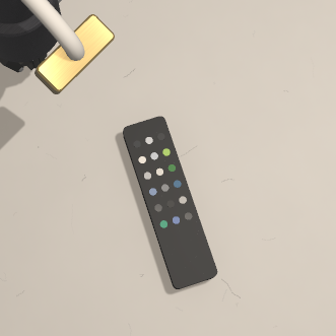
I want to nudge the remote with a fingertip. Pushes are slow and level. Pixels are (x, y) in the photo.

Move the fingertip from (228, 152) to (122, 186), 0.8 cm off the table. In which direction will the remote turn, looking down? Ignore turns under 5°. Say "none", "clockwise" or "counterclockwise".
counterclockwise
